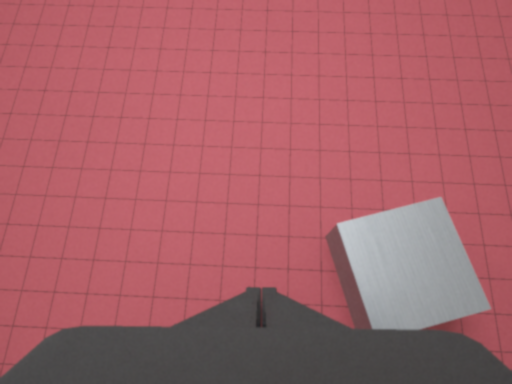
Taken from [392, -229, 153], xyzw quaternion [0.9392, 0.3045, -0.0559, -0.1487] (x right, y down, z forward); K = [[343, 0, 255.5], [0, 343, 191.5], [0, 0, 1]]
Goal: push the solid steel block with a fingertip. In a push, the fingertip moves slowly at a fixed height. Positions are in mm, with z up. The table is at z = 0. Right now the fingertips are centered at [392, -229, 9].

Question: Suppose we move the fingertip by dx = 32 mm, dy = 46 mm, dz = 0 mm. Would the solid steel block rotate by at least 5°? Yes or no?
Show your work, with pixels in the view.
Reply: The push goes from [261, 305] to [389, 258].
In the view, it goes mostly right.
The center of mass is at [397, 268].
The push's line passes above the center of mass.
Pushing right, above the center of mass, turns it clockwise.
Answer: Yes
